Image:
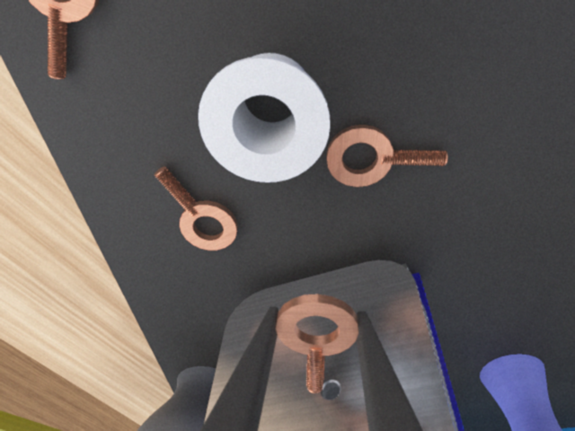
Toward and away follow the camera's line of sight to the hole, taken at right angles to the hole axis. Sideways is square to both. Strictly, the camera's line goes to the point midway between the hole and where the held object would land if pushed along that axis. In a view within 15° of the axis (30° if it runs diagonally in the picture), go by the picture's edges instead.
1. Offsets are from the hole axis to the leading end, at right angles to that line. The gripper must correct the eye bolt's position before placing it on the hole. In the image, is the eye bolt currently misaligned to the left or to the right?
To the left
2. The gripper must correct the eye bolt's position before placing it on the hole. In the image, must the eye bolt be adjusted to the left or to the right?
To the right
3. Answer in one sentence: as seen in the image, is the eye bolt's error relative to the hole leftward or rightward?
Its error is leftward.
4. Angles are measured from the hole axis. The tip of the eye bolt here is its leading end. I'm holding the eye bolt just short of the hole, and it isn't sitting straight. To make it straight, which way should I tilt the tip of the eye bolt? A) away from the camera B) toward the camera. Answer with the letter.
B
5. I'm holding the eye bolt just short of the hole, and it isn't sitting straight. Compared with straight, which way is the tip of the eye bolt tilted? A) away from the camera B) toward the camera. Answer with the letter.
A
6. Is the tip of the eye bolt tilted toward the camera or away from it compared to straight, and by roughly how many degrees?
Away from the camera, 11°
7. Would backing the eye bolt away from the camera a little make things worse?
Yes
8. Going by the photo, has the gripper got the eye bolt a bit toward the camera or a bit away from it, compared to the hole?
A bit away from the camera, 3.8 mm.
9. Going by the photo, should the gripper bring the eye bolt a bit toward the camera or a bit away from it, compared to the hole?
A bit toward the camera, 3.8 mm.
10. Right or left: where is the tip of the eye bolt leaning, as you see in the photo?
left
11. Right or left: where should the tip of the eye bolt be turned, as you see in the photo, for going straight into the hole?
right
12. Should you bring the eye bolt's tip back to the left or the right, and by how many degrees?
The right, 19°
